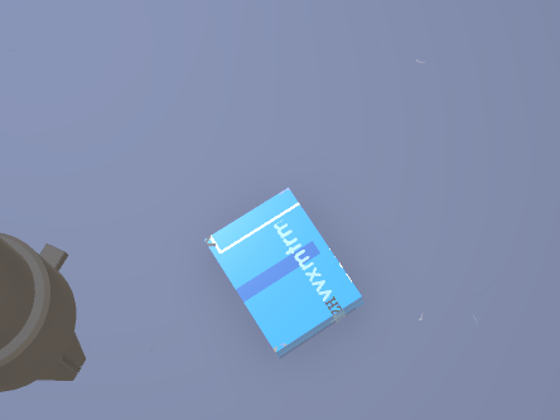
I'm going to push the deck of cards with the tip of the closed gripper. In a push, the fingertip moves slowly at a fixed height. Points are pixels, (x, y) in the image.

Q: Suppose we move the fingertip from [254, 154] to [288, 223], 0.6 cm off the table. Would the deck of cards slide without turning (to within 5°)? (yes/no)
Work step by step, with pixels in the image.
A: In the image, it goes mostly down.
The center of mass is at [284, 271].
The push's line passes right of the center of mass.
Pushing down, right of the center of mass, turns it clockwise.
Answer: no
